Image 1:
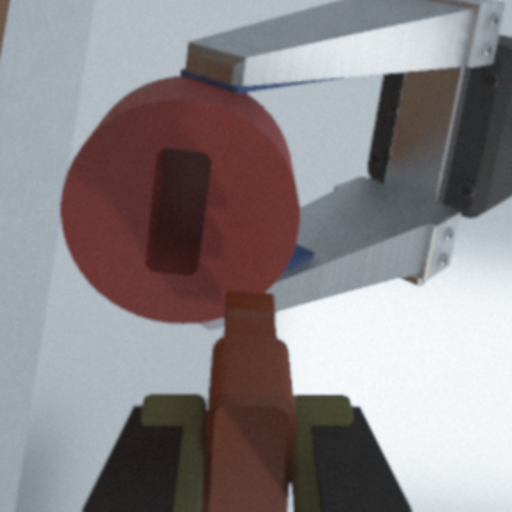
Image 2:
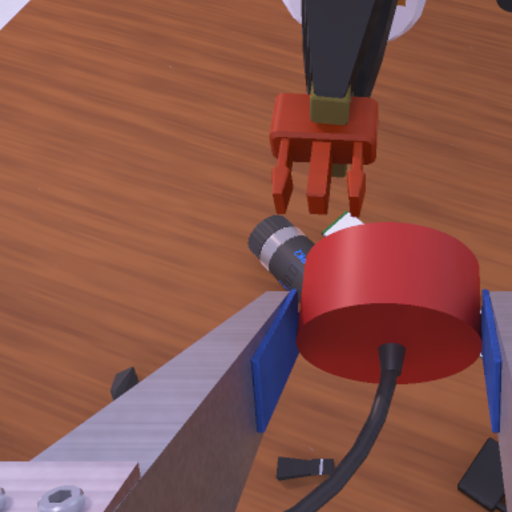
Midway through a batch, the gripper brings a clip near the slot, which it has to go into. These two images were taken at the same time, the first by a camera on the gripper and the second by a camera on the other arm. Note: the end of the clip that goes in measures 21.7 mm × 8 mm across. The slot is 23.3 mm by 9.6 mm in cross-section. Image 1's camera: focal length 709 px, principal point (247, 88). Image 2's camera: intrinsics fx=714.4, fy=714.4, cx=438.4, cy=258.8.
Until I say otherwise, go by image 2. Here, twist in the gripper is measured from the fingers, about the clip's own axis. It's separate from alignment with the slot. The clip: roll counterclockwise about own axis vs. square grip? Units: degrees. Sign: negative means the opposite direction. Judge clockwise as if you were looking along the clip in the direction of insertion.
-3
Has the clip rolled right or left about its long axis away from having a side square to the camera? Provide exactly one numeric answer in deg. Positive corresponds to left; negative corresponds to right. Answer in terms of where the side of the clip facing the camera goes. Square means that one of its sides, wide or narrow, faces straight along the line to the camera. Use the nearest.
8
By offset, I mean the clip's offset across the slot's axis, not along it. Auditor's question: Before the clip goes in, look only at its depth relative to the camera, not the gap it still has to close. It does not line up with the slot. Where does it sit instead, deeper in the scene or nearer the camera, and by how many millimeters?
Nearer the camera, 12 mm
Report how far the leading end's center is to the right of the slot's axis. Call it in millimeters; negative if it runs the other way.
-20
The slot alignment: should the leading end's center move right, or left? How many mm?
Right, 20 mm
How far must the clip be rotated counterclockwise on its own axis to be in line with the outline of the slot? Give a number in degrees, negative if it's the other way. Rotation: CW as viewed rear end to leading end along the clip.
-4
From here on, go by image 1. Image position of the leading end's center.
(246, 345)
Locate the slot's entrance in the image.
(177, 213)
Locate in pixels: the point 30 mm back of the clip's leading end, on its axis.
(246, 482)
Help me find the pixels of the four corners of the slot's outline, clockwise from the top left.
(157, 146), (213, 153), (197, 277), (143, 270)
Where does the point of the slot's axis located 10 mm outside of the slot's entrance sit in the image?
(171, 238)
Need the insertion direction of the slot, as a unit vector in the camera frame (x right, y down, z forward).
[0.00, -0.22, 0.97]
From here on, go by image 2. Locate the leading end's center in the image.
(316, 205)
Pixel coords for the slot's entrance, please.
(394, 273)
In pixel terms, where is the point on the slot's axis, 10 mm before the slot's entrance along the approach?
(396, 239)
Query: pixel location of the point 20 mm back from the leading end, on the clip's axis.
(324, 140)
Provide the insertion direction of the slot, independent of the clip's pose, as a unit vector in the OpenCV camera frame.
[0.00, 0.84, -0.54]
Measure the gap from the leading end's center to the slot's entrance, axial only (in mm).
10 mm
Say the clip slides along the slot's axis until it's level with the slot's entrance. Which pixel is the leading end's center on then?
(312, 240)
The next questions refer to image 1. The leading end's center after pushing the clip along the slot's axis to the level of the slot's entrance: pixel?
(246, 314)
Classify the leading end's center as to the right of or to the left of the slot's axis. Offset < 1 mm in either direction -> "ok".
Right
